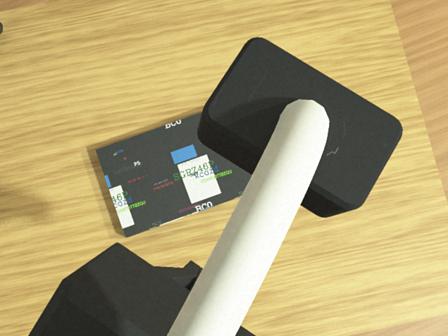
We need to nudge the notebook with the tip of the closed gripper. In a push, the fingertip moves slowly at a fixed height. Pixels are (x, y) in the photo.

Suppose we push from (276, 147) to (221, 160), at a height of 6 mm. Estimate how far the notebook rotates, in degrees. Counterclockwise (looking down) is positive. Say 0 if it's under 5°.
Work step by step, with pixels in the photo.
In the photo, it goes mostly left.
The center of mass is at (179, 169).
The push's line passes through the center of mass.
Pushing left, through the center of mass, slides it with almost no turn.
Answer: 0
